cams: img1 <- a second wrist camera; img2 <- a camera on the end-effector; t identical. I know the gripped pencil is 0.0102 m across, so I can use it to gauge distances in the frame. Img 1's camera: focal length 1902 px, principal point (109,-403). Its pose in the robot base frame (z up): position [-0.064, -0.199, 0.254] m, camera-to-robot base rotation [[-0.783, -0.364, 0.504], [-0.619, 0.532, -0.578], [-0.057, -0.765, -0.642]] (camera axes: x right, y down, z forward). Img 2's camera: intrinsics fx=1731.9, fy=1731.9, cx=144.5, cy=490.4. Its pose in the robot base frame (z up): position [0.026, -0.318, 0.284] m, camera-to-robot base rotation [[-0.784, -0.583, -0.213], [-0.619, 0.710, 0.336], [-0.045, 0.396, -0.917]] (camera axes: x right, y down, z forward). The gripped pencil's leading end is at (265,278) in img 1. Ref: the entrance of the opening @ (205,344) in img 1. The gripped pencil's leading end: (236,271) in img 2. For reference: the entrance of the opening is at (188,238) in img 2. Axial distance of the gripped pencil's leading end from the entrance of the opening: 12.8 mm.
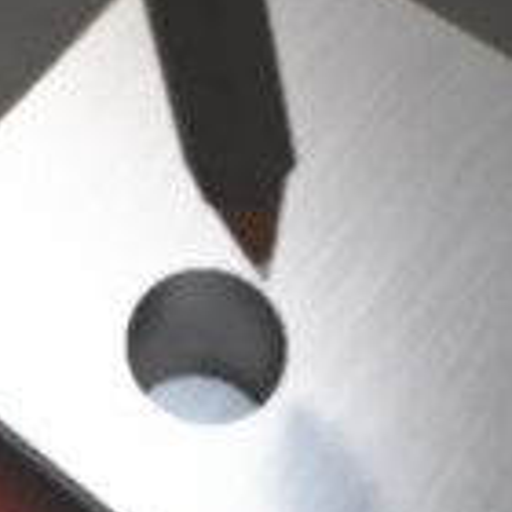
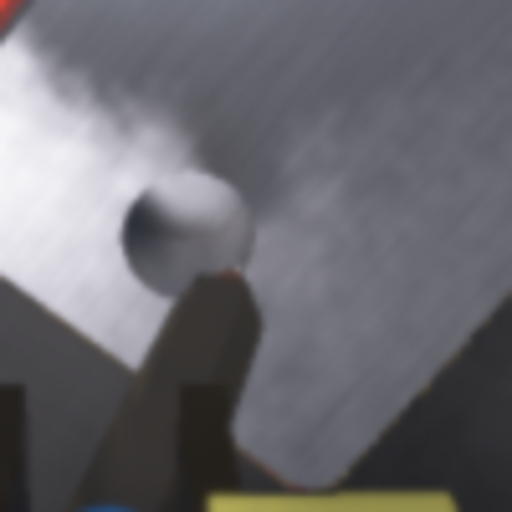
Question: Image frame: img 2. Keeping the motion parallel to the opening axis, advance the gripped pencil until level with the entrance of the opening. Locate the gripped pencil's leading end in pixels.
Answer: (229,236)
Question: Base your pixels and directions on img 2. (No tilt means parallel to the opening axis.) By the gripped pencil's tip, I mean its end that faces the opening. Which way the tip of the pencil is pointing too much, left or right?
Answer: It points too much to the right.
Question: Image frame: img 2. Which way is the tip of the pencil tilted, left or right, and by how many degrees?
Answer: Right, 9 degrees
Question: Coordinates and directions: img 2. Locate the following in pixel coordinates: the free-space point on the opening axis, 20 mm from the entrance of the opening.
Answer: (194,293)
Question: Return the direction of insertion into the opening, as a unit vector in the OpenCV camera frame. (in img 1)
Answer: [0.00, 0.73, 0.68]
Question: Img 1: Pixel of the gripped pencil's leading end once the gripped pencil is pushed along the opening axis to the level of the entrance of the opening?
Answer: (257,343)
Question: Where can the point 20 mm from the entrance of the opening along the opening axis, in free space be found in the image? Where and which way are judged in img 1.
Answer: (213,240)
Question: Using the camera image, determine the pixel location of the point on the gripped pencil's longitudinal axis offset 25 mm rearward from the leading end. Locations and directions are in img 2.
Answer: (209,335)
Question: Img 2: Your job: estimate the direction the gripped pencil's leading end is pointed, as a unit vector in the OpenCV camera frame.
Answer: [0.16, -0.38, 0.91]
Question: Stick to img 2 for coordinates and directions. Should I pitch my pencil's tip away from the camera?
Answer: No.
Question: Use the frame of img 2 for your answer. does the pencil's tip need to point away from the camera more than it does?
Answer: no
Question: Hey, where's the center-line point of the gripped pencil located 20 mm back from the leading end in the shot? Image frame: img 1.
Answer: (237,151)
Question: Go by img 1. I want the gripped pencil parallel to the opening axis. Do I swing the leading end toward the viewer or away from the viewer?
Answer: away
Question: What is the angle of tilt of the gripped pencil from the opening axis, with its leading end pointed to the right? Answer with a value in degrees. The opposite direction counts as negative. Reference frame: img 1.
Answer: 10
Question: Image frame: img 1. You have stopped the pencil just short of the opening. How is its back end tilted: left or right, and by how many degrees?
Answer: Left, 10°
